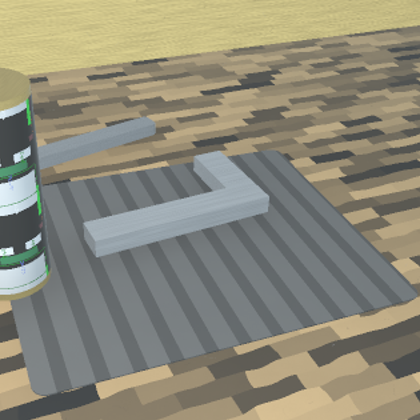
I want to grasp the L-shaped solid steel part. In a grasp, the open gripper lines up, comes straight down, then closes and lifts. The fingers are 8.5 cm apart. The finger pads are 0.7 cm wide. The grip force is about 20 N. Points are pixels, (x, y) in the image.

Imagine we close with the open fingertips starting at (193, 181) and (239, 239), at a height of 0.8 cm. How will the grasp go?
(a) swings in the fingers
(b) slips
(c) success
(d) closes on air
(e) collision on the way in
c
